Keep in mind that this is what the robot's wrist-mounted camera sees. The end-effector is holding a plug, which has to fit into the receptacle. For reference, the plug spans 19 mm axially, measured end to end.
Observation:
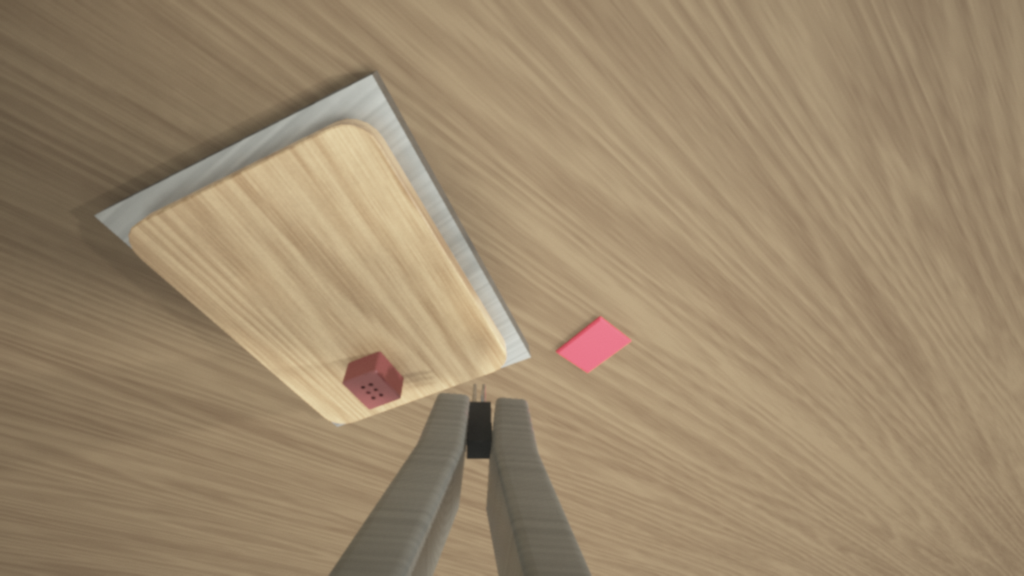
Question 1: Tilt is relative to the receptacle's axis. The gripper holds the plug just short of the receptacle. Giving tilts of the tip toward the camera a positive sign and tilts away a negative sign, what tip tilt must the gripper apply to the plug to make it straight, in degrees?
-3.9°
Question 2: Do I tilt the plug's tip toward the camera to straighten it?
No.
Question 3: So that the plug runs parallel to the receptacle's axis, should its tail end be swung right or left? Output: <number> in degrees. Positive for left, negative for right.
-0.6
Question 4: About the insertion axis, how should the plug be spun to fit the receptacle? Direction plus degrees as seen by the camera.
CCW 28.8°
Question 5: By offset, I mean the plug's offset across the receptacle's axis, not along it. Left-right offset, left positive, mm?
-30 mm
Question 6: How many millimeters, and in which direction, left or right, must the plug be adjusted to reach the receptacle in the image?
30 mm, left
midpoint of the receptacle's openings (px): (372,391)
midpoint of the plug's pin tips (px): (478,390)
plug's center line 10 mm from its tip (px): (478,420)
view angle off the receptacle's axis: 50.3°
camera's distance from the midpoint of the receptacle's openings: 12.9 cm
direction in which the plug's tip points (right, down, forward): [-0.07, -0.64, 0.77]
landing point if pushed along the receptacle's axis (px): (478,385)
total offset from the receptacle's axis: 30 mm
